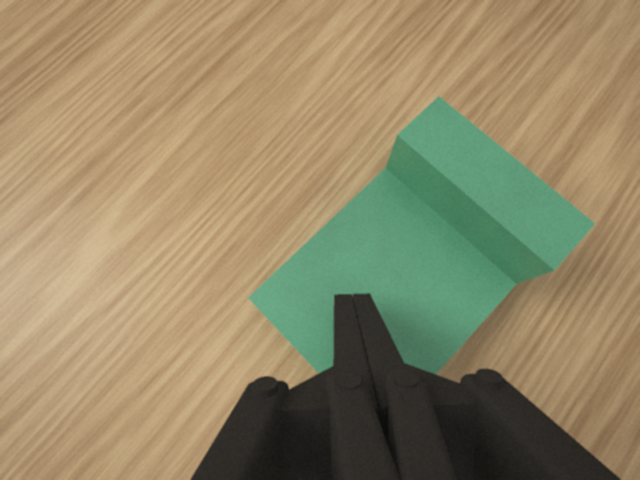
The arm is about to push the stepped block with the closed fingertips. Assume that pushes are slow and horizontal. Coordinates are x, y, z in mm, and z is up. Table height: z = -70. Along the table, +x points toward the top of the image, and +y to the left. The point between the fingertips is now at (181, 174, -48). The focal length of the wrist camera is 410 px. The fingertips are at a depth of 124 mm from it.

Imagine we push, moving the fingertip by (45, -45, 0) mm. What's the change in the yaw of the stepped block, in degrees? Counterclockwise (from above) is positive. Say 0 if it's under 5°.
0

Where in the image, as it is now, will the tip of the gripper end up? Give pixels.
(483, 181)
